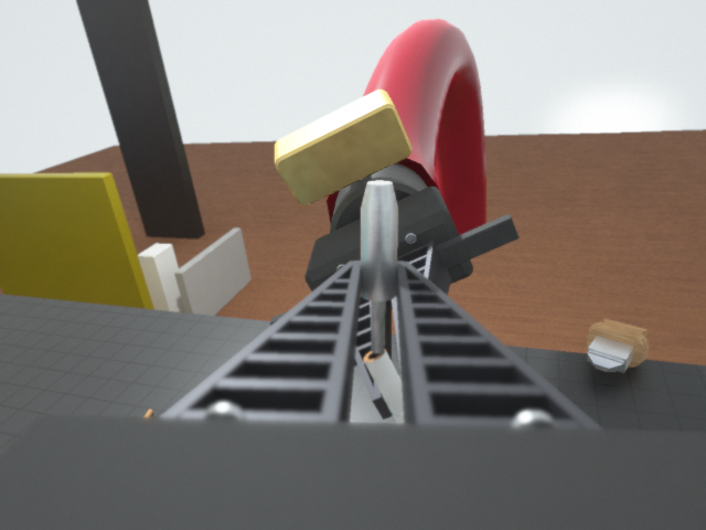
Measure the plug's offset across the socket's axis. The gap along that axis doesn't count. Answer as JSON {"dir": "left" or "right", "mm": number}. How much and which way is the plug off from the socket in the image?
{"dir": "right", "mm": 1.3}
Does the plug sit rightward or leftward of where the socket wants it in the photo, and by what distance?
Rightward, 1.3 mm
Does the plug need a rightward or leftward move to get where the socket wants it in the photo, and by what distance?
Leftward, 1.3 mm
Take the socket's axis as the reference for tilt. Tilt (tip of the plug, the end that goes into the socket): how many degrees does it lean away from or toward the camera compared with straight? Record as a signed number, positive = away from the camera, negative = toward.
8°
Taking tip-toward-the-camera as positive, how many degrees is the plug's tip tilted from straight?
-8 degrees
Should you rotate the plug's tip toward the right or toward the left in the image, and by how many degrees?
Toward the right, 25°
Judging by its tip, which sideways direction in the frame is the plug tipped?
Left
